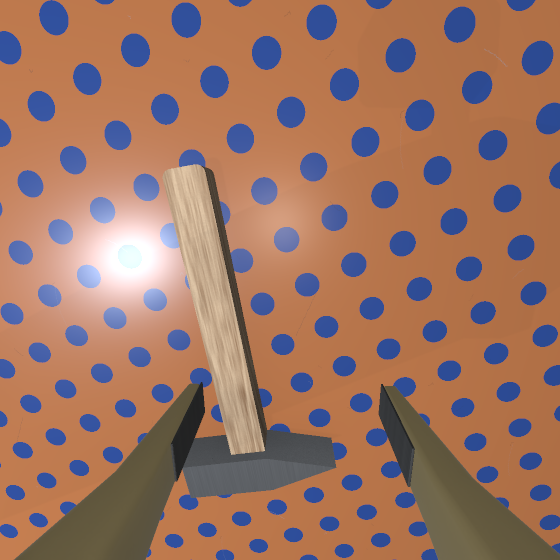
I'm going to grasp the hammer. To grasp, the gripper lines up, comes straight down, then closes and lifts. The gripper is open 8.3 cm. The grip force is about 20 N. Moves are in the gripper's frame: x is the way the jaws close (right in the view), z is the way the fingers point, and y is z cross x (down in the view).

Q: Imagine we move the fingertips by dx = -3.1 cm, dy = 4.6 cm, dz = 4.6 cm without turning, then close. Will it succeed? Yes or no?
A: Yes

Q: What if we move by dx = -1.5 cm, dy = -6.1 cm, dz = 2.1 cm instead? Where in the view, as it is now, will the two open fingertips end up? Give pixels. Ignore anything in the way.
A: (175, 262) and (345, 262)

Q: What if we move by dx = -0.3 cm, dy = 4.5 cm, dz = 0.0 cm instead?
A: (205, 473) and (367, 476)

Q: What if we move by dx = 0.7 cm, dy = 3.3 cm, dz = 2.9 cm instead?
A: (232, 413) and (373, 415)

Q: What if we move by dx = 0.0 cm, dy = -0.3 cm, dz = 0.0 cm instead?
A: (203, 391) and (380, 393)

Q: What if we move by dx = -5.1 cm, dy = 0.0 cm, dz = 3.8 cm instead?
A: (137, 357) and (275, 358)

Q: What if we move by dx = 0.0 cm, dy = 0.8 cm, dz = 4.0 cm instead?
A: (222, 367) and (360, 368)
